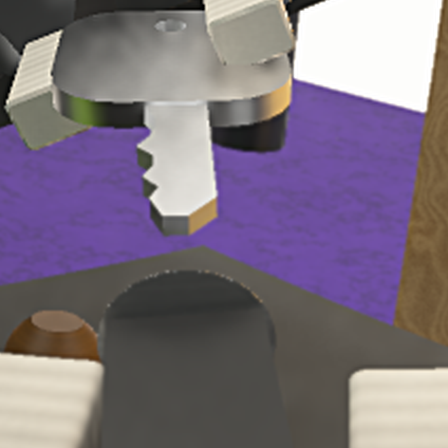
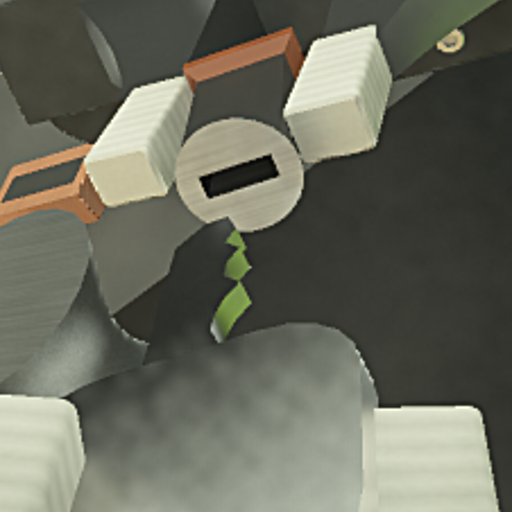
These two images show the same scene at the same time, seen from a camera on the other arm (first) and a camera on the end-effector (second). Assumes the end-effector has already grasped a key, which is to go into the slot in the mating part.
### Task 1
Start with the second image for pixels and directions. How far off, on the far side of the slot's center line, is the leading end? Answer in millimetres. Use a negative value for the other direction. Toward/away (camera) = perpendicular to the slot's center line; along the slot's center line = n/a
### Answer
-2.1

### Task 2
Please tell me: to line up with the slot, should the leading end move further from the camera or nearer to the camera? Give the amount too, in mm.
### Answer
2.1 mm further

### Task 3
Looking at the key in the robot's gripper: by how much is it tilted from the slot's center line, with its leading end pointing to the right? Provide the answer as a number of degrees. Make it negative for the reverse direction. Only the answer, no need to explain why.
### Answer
2

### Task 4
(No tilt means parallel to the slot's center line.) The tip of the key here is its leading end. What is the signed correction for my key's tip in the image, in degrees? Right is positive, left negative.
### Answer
-2°

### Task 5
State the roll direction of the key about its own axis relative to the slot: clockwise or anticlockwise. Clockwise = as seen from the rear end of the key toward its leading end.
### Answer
anticlockwise

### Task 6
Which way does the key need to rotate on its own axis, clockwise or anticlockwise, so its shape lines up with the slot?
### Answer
clockwise

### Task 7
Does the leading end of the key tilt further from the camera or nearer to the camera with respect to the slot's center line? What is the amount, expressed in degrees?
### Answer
2° further

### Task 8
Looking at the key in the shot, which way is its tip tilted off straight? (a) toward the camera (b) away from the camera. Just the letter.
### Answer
b

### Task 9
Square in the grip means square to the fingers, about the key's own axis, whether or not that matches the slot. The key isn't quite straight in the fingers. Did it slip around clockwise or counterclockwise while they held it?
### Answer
It slipped around counterclockwise, 22 degrees.

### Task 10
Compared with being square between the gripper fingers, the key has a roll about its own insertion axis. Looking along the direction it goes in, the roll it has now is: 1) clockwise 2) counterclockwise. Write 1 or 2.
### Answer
2
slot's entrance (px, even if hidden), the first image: [186, 344]
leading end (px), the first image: [176, 225]
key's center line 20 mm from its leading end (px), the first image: [172, 122]
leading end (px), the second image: [221, 229]
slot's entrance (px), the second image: [239, 176]
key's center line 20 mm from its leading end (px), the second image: [194, 355]
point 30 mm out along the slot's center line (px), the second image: [219, 353]
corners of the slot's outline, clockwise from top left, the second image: [197, 177], [270, 153], [280, 175], [208, 199]
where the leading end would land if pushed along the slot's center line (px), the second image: [231, 158]
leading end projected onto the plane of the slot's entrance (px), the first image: [183, 320]
